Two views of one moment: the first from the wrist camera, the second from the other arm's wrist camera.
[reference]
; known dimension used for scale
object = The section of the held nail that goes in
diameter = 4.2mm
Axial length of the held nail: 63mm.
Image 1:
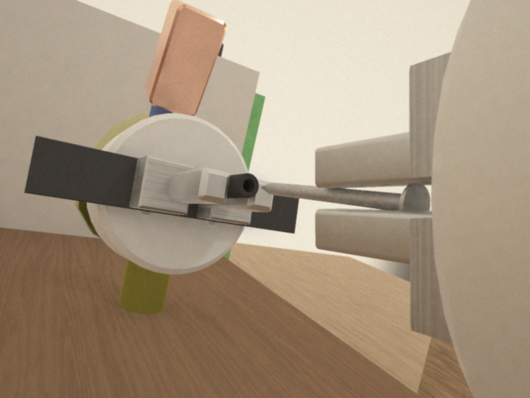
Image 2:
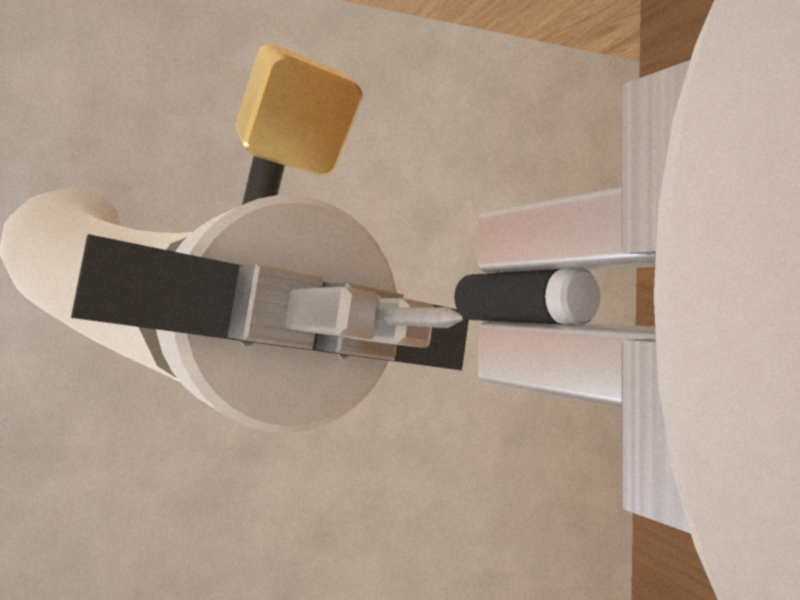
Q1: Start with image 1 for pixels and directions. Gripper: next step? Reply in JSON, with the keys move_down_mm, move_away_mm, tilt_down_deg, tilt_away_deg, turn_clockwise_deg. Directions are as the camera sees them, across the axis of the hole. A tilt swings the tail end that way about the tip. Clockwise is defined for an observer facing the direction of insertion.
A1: {"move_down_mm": -1.0, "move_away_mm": -3.9, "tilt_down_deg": -5, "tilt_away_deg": 0, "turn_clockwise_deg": 0}
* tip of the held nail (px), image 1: (262, 187)
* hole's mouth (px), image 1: (248, 185)
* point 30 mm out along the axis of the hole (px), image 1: (301, 181)
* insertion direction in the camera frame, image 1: [-0.54, 0.01, 0.84]
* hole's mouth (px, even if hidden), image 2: (471, 297)
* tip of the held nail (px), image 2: (463, 317)
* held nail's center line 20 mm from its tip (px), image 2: (414, 316)
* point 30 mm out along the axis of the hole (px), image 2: (389, 297)
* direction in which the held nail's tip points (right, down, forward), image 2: [0.45, -0.02, -0.89]
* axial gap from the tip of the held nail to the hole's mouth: 2 mm
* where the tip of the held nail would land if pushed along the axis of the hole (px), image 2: (471, 318)
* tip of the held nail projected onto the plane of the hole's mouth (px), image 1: (258, 187)

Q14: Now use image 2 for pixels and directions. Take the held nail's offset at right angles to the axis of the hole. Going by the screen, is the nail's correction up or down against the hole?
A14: The correction is up on the screen.

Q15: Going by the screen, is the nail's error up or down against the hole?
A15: The error is down on the screen.
